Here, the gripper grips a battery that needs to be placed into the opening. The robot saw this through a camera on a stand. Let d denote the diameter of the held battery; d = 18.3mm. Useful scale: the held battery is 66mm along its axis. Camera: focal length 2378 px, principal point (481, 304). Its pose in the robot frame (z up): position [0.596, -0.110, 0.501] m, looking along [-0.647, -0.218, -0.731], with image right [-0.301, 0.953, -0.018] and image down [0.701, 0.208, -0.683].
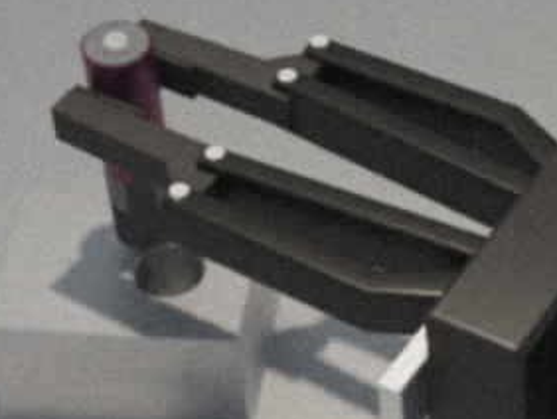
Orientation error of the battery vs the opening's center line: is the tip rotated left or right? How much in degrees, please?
0°

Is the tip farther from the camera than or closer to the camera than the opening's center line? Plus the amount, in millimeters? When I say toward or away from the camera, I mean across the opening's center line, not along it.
farther, 11.4 mm

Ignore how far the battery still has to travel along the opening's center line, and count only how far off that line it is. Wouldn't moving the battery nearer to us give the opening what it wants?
Yes
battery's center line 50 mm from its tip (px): (124, 88)
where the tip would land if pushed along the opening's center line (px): (151, 242)
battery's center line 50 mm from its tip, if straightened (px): (125, 89)
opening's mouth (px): (168, 269)
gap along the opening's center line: 5.8 mm

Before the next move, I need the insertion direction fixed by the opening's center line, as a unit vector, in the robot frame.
[0.00, 0.00, -1.00]

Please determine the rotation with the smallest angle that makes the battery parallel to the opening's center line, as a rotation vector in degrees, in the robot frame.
[-1, 0, 0]
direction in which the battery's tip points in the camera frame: [0.03, 0.69, 0.72]

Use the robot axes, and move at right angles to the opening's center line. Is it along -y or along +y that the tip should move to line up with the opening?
+y

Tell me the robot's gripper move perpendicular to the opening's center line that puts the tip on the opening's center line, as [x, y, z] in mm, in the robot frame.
[8.3, 8.5, 0.0]
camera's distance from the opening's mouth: 64.9 cm
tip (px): (149, 227)
